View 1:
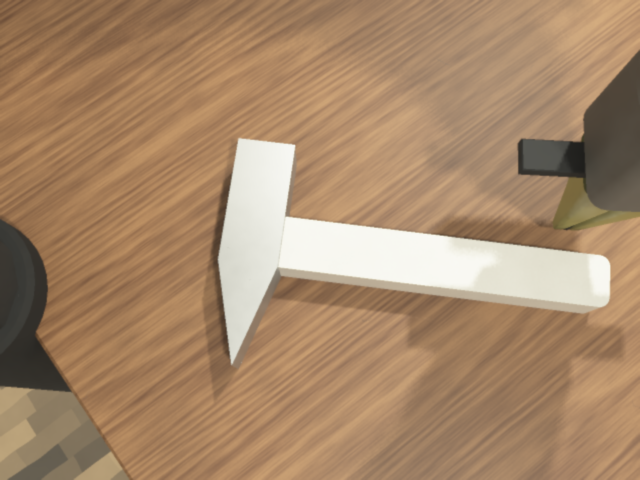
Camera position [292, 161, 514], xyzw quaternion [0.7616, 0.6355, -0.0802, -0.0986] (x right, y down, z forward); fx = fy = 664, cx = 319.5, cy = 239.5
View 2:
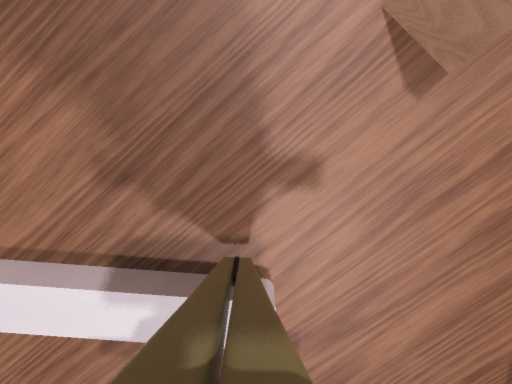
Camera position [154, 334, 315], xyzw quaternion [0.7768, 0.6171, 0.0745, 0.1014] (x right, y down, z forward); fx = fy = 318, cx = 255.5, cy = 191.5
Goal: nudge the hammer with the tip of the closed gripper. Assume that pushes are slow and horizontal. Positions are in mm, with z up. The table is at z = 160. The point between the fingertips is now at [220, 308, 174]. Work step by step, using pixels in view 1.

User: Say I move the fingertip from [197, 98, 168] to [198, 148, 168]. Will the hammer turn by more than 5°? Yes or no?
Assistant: Center of mass: [272, 237]
Path: [171, 254] to [262, 240]
Looking along the push, its line passes 1 mm left of the center of mass.
That leaves almost no lever to turn it.
Answer: No
